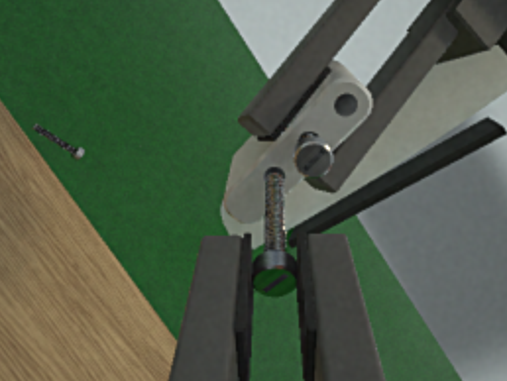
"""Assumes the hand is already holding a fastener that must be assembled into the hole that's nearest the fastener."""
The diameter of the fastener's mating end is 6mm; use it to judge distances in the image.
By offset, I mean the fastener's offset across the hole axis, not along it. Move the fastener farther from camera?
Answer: Yes

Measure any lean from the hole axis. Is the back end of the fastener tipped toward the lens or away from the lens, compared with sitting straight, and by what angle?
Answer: Away from the lens, 12°

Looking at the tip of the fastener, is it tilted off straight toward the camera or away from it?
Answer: Toward
